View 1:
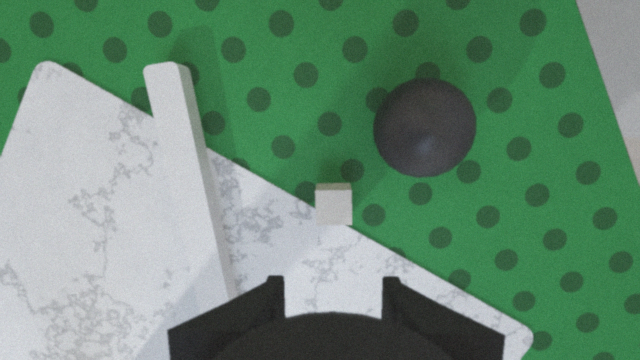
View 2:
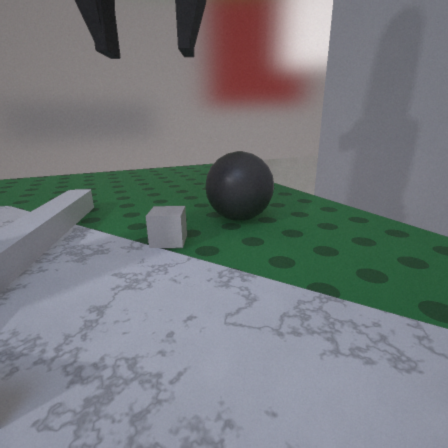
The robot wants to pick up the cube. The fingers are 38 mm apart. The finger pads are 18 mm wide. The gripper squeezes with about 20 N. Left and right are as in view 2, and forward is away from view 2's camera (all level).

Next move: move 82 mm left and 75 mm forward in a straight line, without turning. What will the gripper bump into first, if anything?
Nothing
